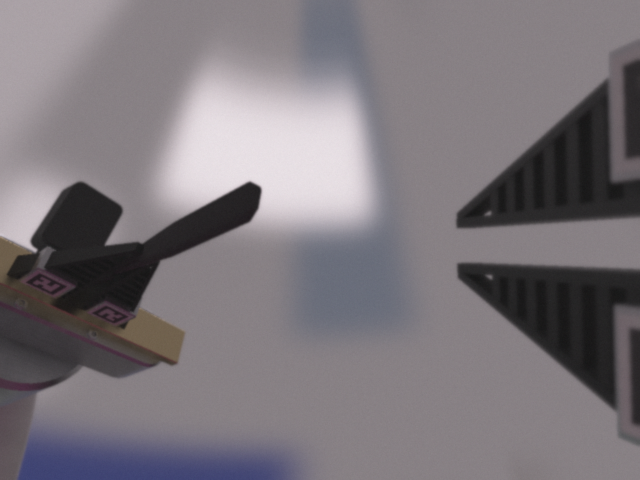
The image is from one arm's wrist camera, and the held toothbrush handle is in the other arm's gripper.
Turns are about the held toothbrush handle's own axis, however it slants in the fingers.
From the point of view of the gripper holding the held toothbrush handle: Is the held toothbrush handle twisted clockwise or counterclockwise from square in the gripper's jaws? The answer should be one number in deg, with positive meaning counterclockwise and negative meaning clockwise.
-7

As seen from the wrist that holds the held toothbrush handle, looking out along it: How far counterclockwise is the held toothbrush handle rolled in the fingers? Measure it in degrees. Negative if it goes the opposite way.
-7

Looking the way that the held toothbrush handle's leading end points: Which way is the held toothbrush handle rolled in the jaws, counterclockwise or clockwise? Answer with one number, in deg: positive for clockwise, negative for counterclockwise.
7
